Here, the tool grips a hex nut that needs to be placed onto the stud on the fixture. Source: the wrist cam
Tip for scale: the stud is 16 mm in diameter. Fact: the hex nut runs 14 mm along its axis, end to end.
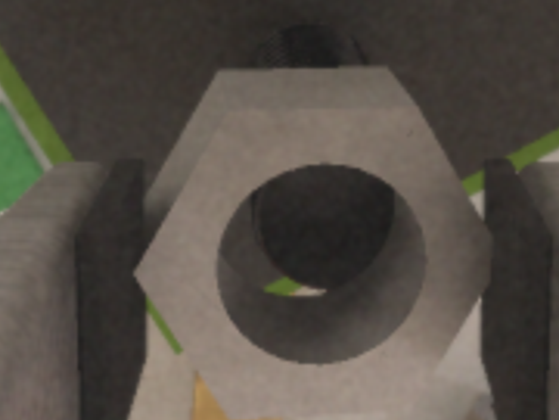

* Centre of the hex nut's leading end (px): [302, 207]
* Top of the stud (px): [338, 217]
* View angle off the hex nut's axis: 21°
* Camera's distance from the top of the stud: 12.0 cm
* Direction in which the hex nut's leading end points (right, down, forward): [-0.12, -0.19, 0.97]
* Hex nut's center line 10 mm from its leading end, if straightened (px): [309, 255]
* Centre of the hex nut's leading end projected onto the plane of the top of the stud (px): [300, 196]
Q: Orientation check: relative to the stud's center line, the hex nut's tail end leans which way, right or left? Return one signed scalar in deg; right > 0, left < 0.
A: 4
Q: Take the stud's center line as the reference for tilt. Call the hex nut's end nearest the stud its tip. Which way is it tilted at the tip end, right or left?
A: left
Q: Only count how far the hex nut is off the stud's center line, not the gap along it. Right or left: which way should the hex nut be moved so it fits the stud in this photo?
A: right
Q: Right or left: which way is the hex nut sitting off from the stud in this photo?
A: left
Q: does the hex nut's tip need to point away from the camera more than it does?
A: no
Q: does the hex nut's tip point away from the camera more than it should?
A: yes
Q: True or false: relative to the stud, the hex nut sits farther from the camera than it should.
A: False
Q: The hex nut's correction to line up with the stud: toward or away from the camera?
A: Away
